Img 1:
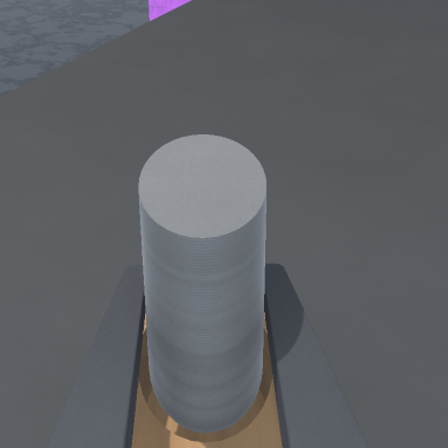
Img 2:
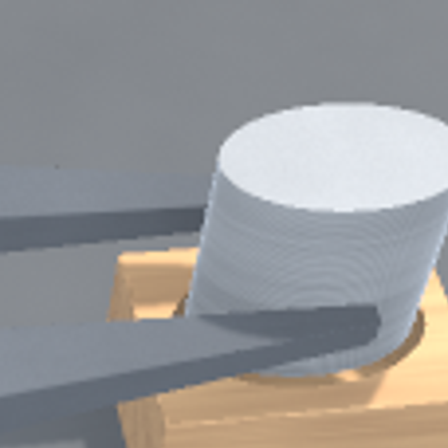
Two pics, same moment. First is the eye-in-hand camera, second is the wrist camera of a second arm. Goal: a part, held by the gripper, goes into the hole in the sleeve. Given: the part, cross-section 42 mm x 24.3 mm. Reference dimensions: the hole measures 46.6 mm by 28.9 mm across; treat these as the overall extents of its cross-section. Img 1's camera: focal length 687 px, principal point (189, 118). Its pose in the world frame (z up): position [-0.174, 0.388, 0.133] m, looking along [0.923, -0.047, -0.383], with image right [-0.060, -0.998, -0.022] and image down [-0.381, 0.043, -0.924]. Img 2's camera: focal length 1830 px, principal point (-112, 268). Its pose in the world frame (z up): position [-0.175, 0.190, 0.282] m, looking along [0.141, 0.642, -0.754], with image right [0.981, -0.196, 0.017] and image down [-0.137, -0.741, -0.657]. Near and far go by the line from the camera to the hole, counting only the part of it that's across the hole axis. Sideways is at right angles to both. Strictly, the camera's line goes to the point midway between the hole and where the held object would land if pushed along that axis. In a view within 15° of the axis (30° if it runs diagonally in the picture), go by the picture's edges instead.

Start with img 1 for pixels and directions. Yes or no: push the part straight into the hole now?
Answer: Yes. It's lined up and straight, so guide it straight in.
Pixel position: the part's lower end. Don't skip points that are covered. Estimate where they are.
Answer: (205, 354)
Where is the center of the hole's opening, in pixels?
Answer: (205, 354)
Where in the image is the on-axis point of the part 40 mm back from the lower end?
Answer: (202, 190)
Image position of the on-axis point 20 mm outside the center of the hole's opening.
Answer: (203, 276)
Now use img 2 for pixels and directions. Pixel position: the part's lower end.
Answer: (297, 322)
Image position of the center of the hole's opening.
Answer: (298, 322)
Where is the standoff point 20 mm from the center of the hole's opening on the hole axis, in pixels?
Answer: (320, 248)
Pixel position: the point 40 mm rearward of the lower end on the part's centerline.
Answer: (342, 167)
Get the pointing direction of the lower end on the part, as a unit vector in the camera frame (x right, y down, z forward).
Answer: [-0.02, 0.66, 0.75]
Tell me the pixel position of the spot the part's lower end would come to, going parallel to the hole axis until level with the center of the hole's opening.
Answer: (297, 323)
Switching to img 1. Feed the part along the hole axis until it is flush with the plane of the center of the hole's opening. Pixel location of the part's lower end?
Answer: (205, 355)
